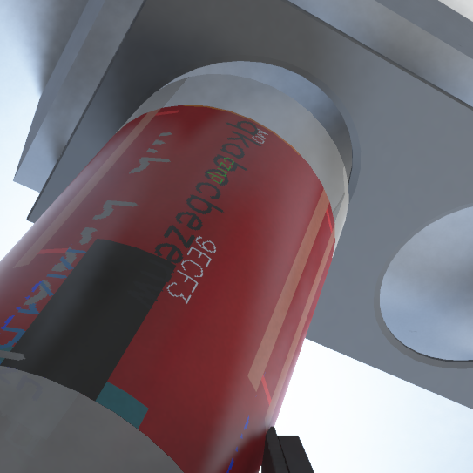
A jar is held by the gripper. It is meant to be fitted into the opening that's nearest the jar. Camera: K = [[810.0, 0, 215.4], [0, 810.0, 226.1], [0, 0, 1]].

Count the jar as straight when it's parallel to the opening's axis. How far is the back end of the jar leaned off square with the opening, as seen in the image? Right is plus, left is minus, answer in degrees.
-20°
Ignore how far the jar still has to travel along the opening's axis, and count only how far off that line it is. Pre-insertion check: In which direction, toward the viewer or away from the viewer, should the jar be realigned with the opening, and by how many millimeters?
Away from the viewer, 3.7 mm
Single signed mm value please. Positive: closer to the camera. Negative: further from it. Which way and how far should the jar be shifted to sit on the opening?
-3.7
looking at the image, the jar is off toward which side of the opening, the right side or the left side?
the left side
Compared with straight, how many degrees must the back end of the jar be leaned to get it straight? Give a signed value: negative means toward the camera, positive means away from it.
+2°
